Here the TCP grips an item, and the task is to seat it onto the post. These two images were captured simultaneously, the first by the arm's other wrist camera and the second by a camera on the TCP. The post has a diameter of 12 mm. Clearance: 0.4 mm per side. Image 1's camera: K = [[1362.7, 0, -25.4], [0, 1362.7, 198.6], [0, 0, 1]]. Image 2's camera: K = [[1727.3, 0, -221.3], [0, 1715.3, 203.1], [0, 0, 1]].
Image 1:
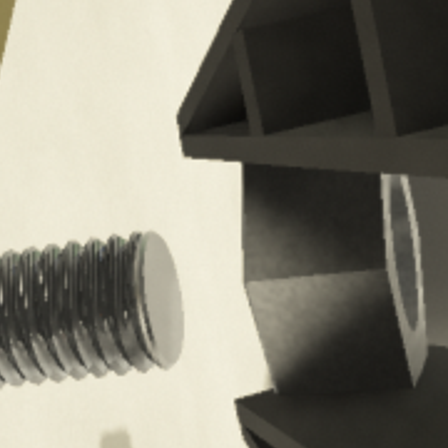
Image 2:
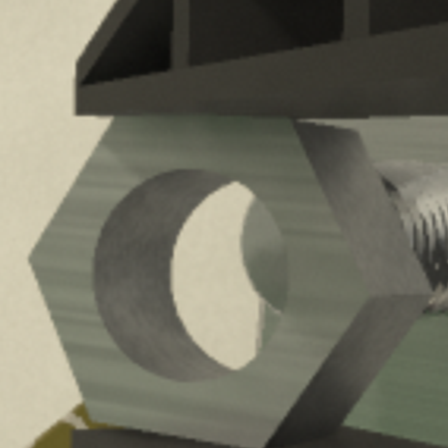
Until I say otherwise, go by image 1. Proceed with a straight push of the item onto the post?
Not yet. Tilt the item's tail end 2.1 deg toward the top of the picture, pivoting on its leading end. Shift the item 1.8 mm toward the bottom of the picture and 0.9 mm away from the viewer. Then push it straight on.
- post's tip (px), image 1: (164, 298)
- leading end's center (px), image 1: (271, 261)
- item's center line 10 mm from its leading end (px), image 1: (401, 248)
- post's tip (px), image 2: (315, 243)
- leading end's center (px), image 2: (261, 276)
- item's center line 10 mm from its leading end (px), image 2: (188, 275)
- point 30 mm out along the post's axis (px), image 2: (82, 251)
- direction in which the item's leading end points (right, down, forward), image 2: [0.65, 0.04, 0.76]
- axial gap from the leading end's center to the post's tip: 9.4 mm
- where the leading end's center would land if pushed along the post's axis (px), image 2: (324, 272)
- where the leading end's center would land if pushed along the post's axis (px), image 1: (158, 277)
